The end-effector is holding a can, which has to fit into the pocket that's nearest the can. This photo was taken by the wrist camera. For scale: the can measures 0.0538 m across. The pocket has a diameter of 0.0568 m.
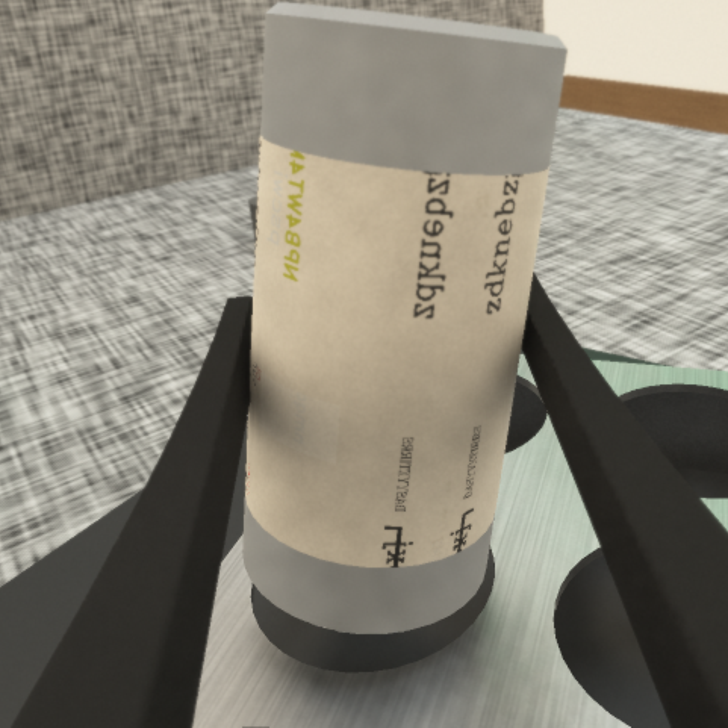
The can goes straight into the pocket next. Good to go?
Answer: Not yet. Swing the can's upper end 11° to the left and 4° toward the viewer, pivoting on its lower end. Shift the can 1 mm to the right and 5 mm away from the viewer. Then slide it straight in.
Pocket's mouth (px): (373, 570)
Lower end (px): (365, 554)
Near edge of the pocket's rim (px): (387, 669)
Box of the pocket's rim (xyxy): [251, 493, 494, 671]
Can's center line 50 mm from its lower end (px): (386, 347)
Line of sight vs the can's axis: 54°
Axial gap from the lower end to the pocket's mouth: 9 mm
